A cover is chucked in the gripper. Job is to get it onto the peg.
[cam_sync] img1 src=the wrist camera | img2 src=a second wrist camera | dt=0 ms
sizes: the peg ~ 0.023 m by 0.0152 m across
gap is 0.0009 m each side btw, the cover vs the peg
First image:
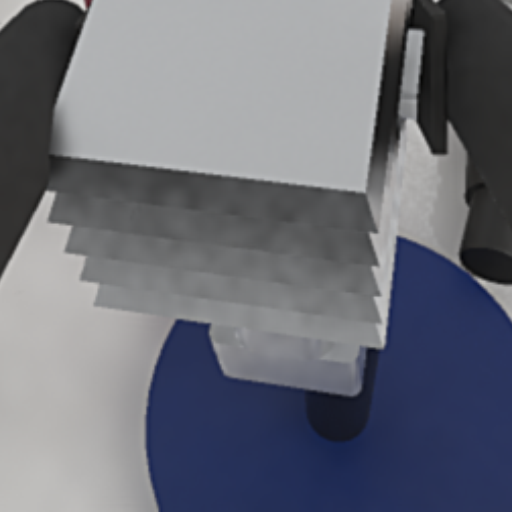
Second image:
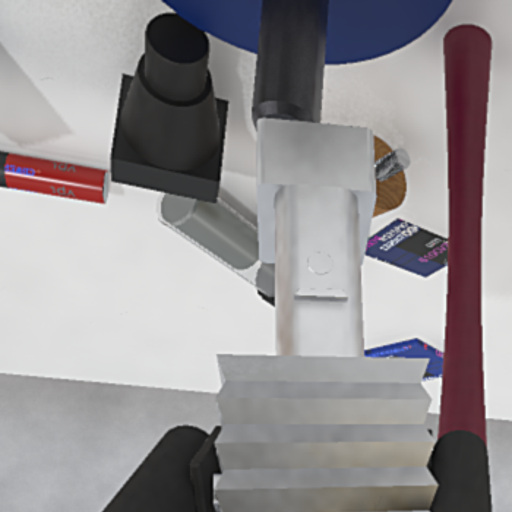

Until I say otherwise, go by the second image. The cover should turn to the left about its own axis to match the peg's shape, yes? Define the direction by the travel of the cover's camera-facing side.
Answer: Yes
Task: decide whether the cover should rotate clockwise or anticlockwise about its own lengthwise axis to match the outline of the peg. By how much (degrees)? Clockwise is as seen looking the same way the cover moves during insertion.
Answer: 12° anticlockwise
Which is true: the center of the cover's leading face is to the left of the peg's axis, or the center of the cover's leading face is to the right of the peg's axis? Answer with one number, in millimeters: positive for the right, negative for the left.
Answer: 7.1
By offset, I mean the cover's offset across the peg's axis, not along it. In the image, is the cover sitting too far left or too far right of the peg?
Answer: Right
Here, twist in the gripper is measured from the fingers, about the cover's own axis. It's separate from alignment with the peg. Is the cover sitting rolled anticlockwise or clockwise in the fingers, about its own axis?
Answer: Clockwise
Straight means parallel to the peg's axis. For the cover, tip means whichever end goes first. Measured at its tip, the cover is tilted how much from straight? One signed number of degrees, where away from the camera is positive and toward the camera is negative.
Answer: +3°
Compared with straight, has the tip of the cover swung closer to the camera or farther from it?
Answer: farther
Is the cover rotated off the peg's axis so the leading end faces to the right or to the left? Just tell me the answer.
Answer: Left
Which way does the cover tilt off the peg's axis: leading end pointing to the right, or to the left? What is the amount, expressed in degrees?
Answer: 4° left
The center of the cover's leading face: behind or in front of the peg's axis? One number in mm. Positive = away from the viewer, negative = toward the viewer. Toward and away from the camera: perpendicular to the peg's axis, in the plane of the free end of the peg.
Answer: -9.5
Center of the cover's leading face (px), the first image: x=304, y=295
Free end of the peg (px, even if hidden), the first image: x=346, y=286
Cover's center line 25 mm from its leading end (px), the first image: x=293, y=237
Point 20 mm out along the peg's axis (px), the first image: x=350, y=239
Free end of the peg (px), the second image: x=285, y=138
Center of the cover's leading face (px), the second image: x=313, y=168
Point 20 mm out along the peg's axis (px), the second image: x=279, y=208
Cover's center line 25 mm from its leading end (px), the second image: x=315, y=261
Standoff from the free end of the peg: 13.6 mm
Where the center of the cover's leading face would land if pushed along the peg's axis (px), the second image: x=316, y=119
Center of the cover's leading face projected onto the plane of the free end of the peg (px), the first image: x=303, y=325
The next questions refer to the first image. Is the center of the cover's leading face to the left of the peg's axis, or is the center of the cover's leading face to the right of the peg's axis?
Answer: Left
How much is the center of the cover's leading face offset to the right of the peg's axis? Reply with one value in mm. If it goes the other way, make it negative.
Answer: -8.0
